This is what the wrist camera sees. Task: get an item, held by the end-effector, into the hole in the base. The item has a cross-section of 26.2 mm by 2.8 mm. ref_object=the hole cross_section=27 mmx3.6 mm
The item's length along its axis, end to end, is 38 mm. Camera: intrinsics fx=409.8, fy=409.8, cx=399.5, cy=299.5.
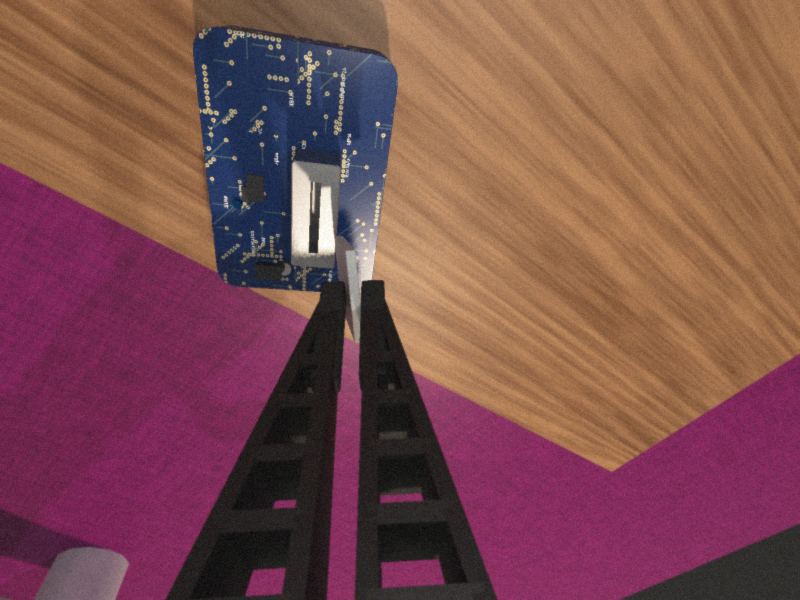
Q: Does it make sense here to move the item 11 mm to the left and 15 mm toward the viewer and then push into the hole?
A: Not yet. Tilt the item's back end 4° to the left and 21° away from the viewer, pivoting on its leading end. Roll it 9° clockwise, as seen from its back end. Then make that move, and guide it straight in.
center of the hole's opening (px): [314, 219]
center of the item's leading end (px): [341, 272]
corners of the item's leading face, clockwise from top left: [333, 236], [341, 235], [349, 306], [341, 307]
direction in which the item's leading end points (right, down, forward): [-0.23, -0.25, 0.94]
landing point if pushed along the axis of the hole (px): [342, 259]
